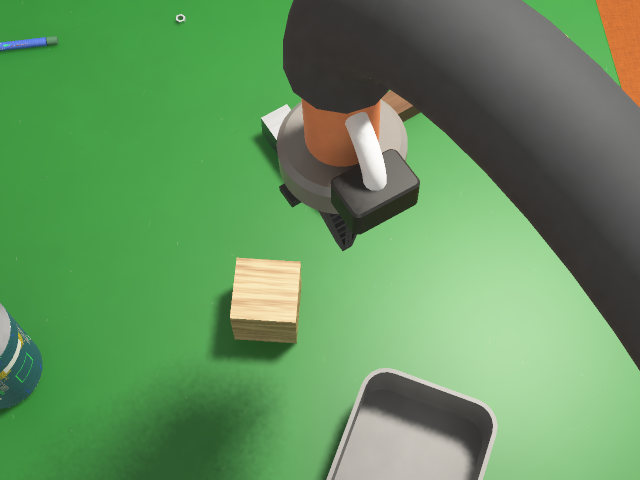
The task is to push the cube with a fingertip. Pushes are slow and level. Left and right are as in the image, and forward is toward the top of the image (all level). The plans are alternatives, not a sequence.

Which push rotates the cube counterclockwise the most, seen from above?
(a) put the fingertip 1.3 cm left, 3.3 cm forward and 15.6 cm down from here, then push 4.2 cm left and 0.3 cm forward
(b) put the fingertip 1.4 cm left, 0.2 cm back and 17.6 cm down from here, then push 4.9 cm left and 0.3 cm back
(a)

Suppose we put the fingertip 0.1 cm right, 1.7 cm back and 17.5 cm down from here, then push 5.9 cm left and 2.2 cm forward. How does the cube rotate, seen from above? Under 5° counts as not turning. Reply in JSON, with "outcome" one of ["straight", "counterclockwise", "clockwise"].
{"outcome": "clockwise"}

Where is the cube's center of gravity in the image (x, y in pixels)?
(267, 301)
